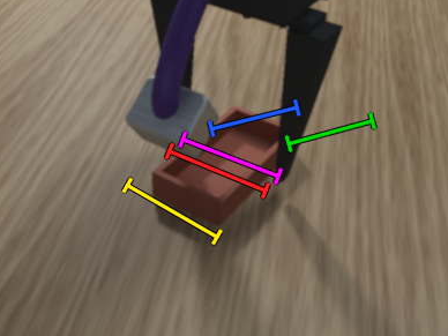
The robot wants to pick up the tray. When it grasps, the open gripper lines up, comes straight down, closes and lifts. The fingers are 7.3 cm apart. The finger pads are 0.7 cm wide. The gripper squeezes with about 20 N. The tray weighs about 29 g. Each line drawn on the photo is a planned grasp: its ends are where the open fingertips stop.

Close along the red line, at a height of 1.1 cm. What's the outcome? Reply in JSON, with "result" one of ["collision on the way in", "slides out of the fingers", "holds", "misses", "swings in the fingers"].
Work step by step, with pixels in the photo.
Open fingertips: [169, 151] and [265, 190]
Way in: clear.
The fingers overlap it by 0.8 cm from their tips.
Width at the pads: 5.1 cm
Once gripped, the pads press on it head-on.
Weight: about 29 g
Center of mass: [227, 163], 1.5 cm horizontally from the middle of where it's gripped
The pads can hold that.
Answer: {"result": "holds"}
